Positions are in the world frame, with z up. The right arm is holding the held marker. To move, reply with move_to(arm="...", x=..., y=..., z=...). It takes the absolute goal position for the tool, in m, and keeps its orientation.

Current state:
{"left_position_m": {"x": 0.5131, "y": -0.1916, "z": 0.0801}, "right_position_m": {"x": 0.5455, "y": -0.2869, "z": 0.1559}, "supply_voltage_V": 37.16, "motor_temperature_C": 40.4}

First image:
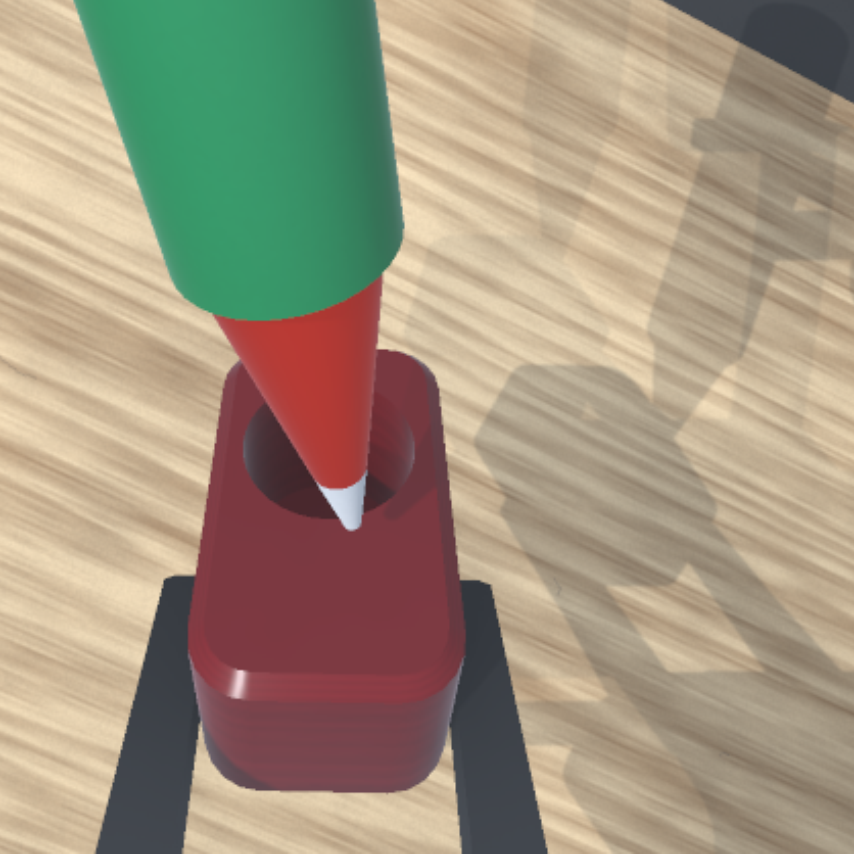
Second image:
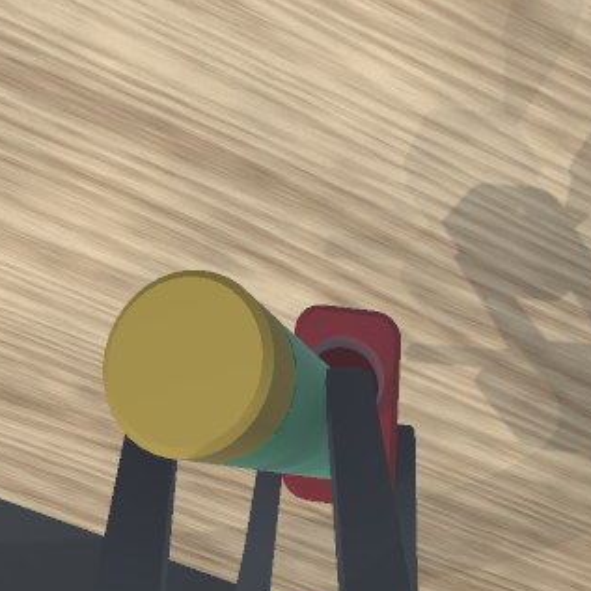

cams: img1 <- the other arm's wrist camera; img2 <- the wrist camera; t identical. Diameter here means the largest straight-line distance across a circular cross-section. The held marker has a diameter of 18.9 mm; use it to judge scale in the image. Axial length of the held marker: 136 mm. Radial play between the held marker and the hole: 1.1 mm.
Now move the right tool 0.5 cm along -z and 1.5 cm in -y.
move_to(arm="right", x=0.5455, y=-0.3019, z=0.1509)

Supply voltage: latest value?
37.16 V
